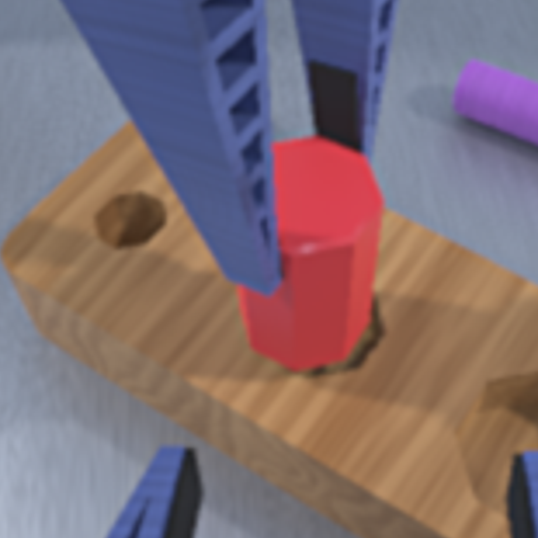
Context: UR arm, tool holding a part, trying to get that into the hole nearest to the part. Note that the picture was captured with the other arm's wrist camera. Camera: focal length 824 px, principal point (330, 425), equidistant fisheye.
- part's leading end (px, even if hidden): (304, 316)
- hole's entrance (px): (320, 321)
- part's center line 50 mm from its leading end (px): (304, 196)
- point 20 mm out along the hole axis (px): (320, 278)
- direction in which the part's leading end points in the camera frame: [-0.03, 0.41, 0.91]
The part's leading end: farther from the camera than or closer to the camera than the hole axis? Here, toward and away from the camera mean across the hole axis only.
closer
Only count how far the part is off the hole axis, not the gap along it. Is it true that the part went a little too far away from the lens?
No
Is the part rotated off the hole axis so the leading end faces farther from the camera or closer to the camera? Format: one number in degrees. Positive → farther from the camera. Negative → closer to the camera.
3
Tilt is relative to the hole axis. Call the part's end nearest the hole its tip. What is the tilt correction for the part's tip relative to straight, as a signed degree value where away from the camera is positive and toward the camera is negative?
-3°
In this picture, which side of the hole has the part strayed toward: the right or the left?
It has strayed toward the left.
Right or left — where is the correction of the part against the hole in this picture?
Right
